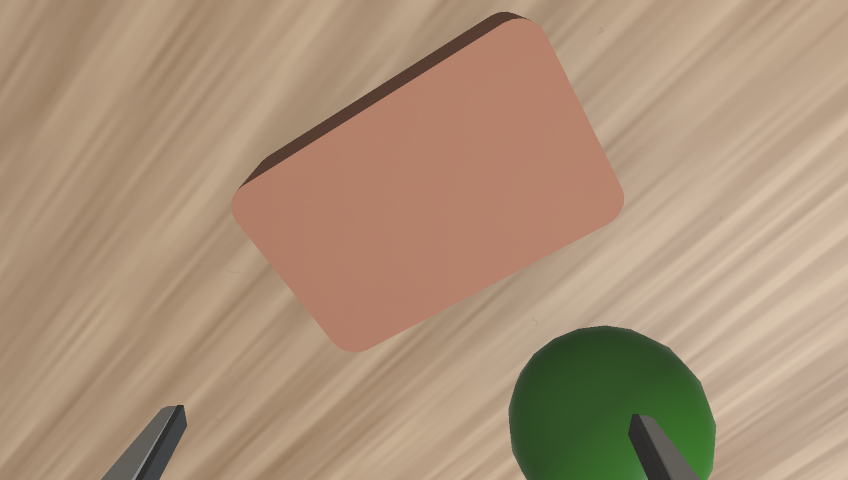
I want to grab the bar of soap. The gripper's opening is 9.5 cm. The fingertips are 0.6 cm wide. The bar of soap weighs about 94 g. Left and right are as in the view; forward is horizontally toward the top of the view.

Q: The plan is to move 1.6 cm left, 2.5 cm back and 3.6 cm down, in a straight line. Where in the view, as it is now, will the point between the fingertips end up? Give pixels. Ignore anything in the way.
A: (354, 403)

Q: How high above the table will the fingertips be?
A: 2.6 cm

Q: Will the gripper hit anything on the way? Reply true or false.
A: true
